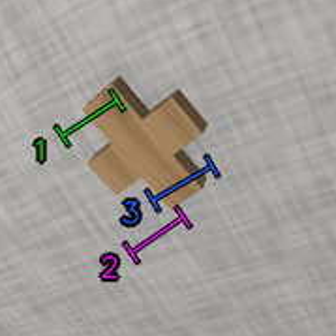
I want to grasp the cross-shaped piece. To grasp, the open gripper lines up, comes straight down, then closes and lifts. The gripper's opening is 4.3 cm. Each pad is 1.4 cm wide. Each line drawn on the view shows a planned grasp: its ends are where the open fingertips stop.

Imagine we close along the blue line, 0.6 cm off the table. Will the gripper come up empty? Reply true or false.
false
